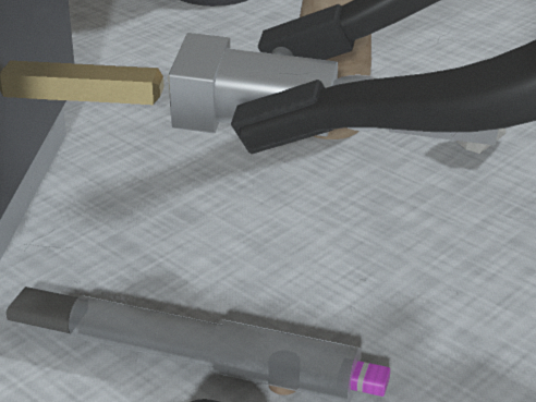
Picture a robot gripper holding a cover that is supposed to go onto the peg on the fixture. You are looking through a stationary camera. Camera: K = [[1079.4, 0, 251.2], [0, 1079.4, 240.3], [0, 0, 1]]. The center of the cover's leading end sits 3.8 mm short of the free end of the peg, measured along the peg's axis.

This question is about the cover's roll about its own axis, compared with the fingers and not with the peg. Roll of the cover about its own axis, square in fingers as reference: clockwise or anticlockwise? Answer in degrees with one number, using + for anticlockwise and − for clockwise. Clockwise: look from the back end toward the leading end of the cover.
-1.2

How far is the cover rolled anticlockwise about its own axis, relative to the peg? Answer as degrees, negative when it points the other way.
10.0

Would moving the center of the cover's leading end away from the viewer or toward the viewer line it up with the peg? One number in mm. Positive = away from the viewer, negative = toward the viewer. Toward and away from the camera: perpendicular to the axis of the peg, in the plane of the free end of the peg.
-1

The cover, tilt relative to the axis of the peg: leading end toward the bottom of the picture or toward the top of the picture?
Up

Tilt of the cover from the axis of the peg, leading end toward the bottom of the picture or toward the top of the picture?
Up

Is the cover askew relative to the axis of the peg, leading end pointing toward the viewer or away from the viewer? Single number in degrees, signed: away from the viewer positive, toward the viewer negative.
3.7

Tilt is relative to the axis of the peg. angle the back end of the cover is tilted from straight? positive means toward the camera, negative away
+3.7°
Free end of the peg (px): (161, 86)
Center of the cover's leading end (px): (179, 80)
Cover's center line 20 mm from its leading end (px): (264, 90)
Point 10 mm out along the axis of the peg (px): (204, 88)
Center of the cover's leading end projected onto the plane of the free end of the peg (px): (163, 79)
